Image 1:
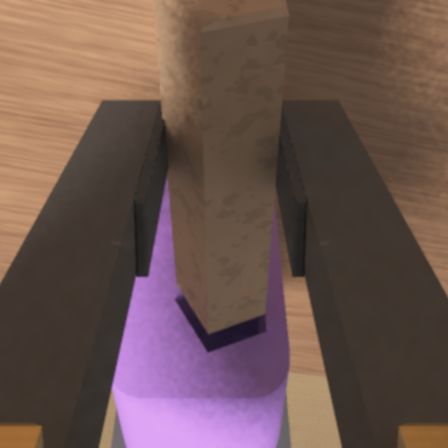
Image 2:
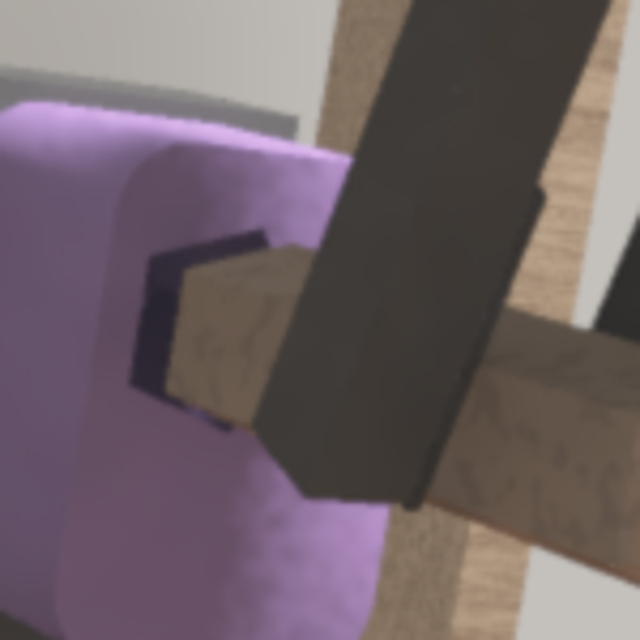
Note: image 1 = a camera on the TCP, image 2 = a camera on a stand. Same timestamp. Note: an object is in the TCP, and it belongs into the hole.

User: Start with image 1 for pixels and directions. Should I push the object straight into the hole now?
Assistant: Yes. It's lined up and straight, so slide it straight in.
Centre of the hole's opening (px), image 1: [224, 299]
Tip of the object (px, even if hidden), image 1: [224, 286]
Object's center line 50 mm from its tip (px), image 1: [224, 148]
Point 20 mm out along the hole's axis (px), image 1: [224, 253]
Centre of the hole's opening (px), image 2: [216, 328]
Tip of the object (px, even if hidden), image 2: [244, 336]
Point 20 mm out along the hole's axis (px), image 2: [304, 359]
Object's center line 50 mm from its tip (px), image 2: [487, 421]
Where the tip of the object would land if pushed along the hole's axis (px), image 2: [216, 327]
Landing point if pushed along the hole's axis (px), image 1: [224, 300]

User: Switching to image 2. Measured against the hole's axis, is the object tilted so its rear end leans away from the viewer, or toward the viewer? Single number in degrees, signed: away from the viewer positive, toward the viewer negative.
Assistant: 0

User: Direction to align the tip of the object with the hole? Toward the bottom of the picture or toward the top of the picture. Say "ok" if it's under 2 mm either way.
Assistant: ok
